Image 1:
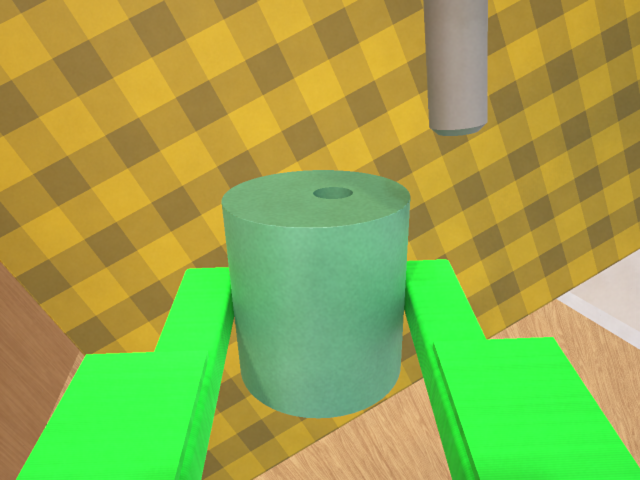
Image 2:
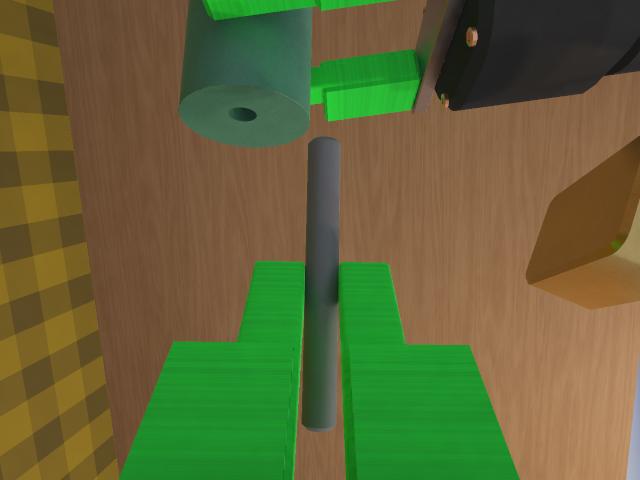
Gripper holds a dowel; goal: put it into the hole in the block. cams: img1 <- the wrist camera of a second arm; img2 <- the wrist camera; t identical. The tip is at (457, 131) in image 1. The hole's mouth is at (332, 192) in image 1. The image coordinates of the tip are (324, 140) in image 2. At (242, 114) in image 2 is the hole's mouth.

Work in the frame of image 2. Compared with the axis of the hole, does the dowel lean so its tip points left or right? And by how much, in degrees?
0°
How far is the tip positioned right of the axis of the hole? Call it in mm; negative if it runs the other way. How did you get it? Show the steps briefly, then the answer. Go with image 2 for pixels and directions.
Tip at (324, 140), hole at (242, 114)
Gap along the axis ≈ 17.0 mm
Pushed straight in, it lands at (325, 80)
Its miss has a component of 81.1 px right
Scale that way ≈ 3.55 px/mm
Offset = 81.1 / 3.55 = 22.8 mm
=> 22.8
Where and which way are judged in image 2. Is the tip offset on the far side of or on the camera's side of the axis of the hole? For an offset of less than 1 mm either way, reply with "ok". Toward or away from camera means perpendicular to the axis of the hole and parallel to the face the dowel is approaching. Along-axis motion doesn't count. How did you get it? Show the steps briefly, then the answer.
Image 2: tip at (324, 140), hole at (242, 114)
Image 1: tip at (457, 131), hole at (332, 192)
Let g be the gap along the axis, d the offset away from image 2's camera, and s the offset to the right in image 2
s ≈ 22.8 mm
In image 2 it looks 4.2 mm out along the axis: 0.88 g + 0.46 d - 0.04 s = 4.2
In image 1 it looks 18.8 mm across the axis (right is positive): -0.99 d - 0.11 s = 18.8
Solving: g = 17.1 mm, d = -21.5 mm
=> Camera's side
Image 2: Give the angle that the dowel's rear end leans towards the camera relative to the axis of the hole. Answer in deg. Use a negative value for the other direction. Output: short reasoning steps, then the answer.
If it were straight, the dowel would be seen about 65° from end-on
It's seen about 71° from end-on
Its rear end leans 71 - 65 = 6° away from the camera, so its tip points towards the camera
=> -6
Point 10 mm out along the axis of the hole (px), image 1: (332, 146)
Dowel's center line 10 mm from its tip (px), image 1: (456, 60)
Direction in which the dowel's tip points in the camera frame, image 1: [0.14, 0.91, 0.38]
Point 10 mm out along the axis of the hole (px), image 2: (240, 145)
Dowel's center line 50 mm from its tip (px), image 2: (320, 340)
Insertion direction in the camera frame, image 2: [0.02, -0.97, 0.23]
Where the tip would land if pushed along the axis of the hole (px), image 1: (448, 236)
